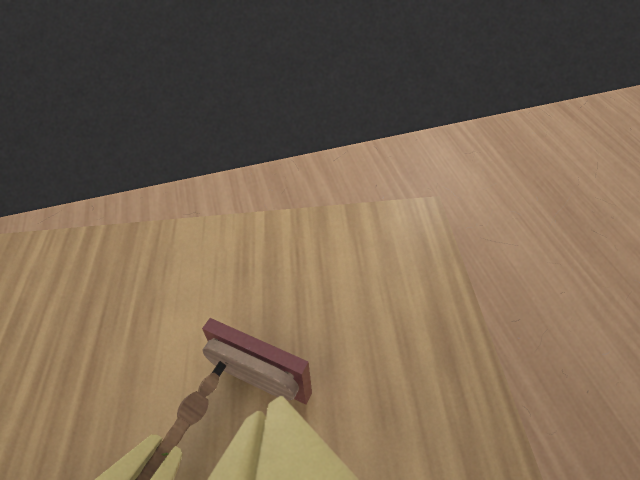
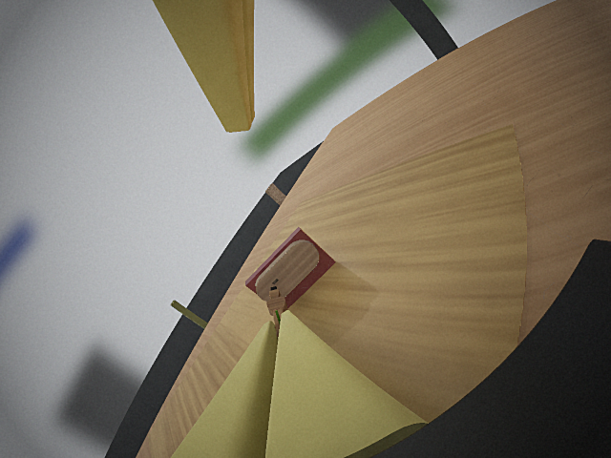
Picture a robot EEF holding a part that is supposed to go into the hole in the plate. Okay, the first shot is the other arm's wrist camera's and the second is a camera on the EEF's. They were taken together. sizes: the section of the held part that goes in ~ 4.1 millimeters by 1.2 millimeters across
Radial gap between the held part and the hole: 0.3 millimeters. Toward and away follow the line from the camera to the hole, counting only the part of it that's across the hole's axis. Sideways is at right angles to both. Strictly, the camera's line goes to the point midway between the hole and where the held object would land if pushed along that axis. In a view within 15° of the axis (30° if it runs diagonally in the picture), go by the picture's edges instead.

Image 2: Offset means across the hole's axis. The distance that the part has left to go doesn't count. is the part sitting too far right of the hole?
no
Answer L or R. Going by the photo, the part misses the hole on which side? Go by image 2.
L
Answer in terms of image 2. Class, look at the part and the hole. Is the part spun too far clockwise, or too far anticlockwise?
clockwise
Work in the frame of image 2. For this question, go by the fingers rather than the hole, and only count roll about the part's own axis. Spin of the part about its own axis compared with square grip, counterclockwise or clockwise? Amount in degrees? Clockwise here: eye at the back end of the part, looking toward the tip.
Unclear from this view: probably between 36 deg clockwise and 7 deg counterclockwise. A closer look or another angle would help.
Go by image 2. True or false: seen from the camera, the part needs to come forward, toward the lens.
True
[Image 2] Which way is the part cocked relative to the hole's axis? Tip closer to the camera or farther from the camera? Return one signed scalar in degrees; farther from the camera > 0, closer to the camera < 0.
3
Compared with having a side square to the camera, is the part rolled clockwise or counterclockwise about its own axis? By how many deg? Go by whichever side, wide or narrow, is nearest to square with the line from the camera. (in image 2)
Unclear from this view: probably between 14 deg clockwise and 29 deg counterclockwise. A closer look or another angle would help.
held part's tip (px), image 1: (223, 363)
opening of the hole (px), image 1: (229, 364)
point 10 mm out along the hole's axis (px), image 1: (217, 383)
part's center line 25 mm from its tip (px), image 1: (191, 410)
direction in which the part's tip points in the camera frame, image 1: [0.43, -0.66, 0.62]
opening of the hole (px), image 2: (275, 281)
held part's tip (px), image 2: (273, 287)
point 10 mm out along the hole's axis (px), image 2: (277, 289)
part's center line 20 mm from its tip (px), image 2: (276, 302)
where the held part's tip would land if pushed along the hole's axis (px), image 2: (273, 287)
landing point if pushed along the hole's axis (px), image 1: (223, 363)
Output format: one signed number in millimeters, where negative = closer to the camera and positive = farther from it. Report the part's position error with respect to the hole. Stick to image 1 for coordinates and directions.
3.3
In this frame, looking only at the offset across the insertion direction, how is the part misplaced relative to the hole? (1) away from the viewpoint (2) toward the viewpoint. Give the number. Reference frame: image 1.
1
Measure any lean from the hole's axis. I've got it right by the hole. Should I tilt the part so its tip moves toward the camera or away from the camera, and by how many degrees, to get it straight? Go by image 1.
Tip toward the camera, 3°
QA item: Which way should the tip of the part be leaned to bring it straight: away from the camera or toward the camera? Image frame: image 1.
The tip should be leaned 3° toward the camera.
